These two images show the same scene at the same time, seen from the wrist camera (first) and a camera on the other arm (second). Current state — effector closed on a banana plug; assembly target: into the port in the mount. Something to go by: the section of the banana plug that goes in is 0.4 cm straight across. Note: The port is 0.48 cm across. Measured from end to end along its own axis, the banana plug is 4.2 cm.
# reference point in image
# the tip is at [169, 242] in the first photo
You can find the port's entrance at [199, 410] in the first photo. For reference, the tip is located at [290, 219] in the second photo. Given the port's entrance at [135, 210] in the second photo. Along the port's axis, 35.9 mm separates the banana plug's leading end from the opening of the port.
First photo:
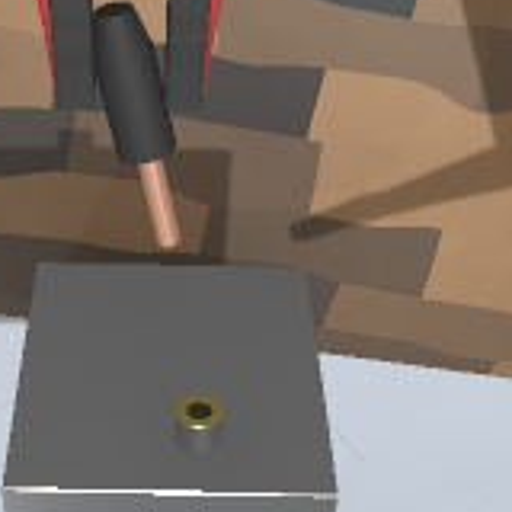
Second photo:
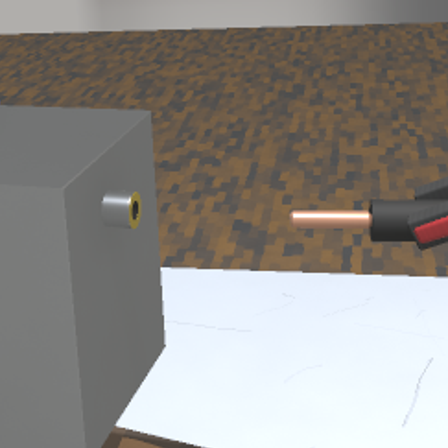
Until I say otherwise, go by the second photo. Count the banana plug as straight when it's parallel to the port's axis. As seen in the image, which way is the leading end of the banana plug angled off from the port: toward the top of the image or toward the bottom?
bottom
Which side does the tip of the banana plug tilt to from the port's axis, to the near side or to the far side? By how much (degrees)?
12 degrees to the near side
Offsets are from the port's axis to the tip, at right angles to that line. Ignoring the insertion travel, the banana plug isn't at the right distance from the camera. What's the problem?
It's too far from the camera.
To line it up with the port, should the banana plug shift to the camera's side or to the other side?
the camera's side
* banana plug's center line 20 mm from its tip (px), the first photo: [144, 138]
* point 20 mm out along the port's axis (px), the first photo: [204, 326]
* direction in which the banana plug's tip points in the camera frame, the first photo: [0.22, 0.71, 0.67]
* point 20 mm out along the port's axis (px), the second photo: [216, 216]
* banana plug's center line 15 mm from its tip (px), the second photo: [357, 220]
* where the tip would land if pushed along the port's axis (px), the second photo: [144, 208]
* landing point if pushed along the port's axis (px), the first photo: [164, 402]
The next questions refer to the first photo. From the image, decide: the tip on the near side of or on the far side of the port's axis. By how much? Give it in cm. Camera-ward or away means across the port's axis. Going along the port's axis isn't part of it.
0.18 cm to the far side
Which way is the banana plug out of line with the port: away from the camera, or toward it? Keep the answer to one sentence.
It is out of line away from the camera.
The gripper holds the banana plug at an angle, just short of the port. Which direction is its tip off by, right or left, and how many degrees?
Right, 13 degrees
